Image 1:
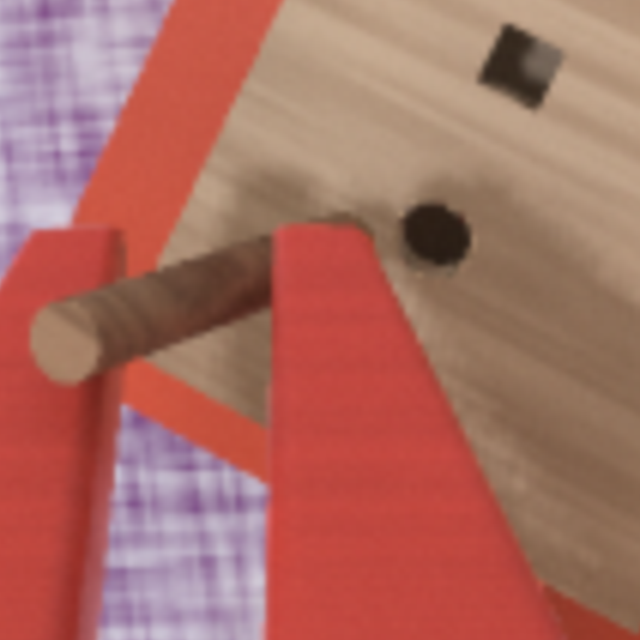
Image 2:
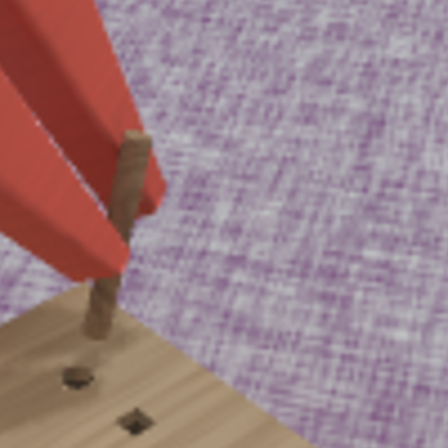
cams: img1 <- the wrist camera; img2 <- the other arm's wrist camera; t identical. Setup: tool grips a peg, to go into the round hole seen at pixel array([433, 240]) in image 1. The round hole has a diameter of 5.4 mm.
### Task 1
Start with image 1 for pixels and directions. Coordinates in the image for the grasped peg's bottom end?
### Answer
(346, 243)
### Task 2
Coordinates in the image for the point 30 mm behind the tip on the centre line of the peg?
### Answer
(114, 324)
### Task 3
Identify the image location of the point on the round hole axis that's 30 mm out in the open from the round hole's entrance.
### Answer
(356, 378)
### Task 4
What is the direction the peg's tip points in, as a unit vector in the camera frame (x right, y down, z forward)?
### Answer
[0.46, 0.01, 0.89]
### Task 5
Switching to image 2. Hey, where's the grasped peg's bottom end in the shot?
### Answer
(95, 334)
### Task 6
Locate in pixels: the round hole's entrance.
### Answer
(76, 377)
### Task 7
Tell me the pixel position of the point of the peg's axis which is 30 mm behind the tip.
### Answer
(132, 165)
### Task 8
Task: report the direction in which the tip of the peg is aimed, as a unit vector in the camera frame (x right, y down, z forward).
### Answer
[-0.19, 0.88, 0.43]
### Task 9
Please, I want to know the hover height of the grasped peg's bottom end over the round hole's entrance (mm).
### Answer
5.3 mm
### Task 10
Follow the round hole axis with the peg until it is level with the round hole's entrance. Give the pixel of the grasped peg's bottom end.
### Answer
(95, 359)
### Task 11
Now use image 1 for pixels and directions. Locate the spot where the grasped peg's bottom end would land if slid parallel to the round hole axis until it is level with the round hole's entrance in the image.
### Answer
(359, 224)
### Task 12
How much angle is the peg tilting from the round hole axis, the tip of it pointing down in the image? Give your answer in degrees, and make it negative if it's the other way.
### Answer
5.3
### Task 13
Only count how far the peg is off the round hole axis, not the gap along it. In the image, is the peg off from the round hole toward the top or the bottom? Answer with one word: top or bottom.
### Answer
top
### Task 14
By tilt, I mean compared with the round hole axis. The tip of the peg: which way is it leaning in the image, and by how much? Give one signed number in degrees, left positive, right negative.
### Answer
-15.4°
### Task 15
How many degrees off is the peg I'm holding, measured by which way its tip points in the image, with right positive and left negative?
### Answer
15.4°
